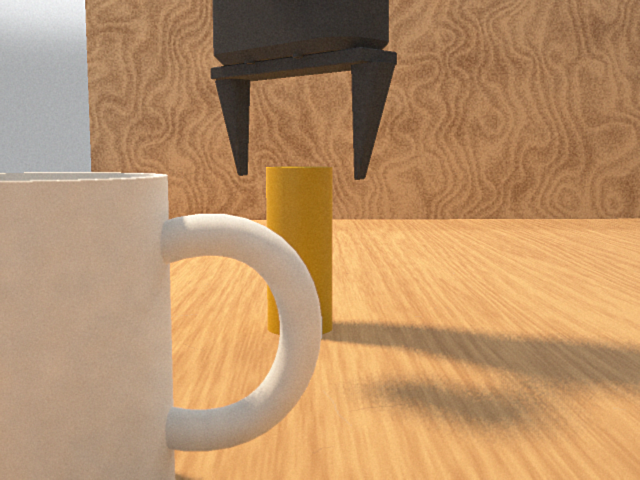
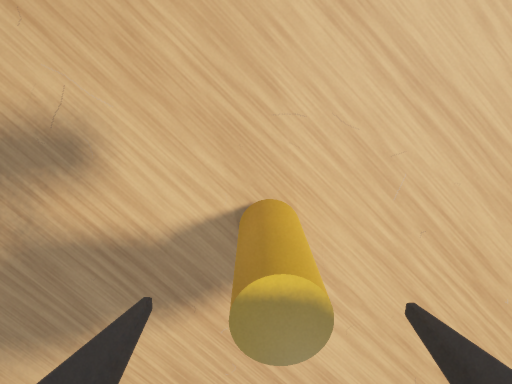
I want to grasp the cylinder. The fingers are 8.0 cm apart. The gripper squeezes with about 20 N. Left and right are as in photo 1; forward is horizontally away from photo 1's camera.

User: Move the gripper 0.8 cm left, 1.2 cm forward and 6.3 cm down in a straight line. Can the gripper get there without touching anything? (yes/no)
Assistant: no
